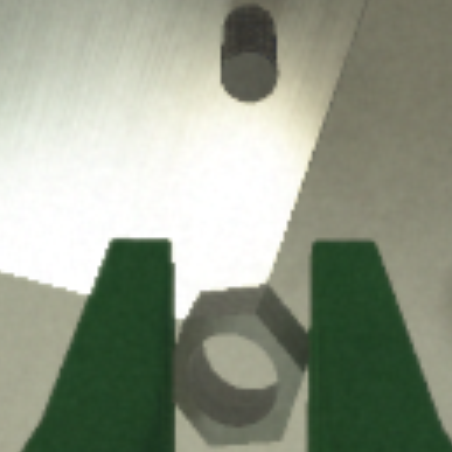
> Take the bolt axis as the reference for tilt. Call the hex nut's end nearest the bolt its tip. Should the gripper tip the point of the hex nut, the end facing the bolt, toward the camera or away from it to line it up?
Toward the camera

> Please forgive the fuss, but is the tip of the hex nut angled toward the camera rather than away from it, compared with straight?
No

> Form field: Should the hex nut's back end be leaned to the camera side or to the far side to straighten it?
The back end should be leaned 11° to the far side.

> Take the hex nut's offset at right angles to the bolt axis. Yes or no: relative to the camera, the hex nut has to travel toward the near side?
Yes

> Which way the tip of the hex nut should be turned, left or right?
It should be turned to the left.
